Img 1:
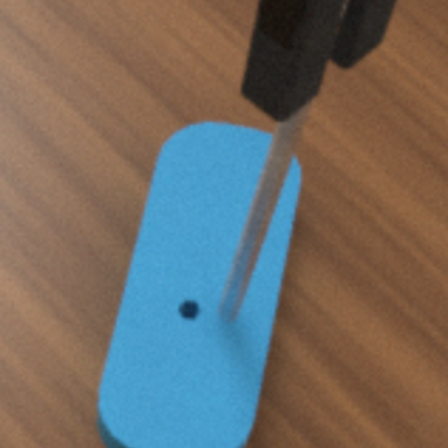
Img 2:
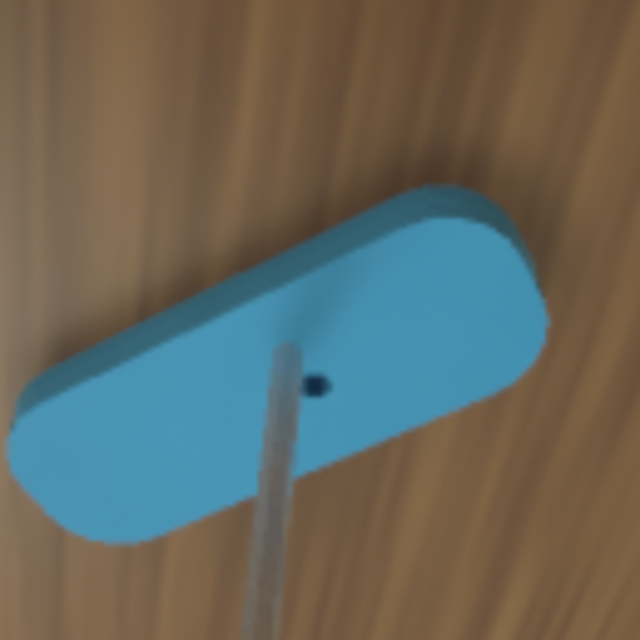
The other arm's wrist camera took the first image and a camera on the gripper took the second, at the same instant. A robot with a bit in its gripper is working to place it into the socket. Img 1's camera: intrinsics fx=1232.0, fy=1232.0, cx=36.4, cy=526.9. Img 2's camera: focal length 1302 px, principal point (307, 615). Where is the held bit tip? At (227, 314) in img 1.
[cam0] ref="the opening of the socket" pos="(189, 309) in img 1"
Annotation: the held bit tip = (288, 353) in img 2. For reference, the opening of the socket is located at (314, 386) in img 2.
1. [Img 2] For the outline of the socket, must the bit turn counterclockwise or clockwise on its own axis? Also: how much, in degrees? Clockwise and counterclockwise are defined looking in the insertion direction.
Unclear from this view: somewhere between 8.0° counterclockwise and 43.0° counterclockwise. I'd look again from closer, or from another side.
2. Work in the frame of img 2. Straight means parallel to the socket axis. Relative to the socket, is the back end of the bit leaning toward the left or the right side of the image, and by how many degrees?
Toward the left side, 3.6 degrees
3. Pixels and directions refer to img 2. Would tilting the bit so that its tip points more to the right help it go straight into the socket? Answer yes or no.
no
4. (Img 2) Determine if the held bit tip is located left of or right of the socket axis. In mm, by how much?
Left, 3 mm
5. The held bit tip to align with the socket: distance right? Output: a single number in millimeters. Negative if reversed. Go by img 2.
3
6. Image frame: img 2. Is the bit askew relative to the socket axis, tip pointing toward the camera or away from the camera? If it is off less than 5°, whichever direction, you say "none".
none
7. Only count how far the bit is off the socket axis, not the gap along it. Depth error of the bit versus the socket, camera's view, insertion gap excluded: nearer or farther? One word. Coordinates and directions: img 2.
nearer
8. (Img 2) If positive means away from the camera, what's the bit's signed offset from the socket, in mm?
-6 mm
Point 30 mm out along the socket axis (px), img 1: (211, 198)
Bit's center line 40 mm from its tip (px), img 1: (282, 150)
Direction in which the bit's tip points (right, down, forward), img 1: [-0.05, 0.42, 0.91]
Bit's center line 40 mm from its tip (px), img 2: (263, 600)
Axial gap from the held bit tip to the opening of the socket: 1 mm
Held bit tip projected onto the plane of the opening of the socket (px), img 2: (288, 349)
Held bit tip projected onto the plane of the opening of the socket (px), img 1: (226, 317)
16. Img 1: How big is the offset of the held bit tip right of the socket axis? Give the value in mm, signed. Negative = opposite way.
6
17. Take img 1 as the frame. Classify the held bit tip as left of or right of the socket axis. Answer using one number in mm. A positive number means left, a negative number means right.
-6
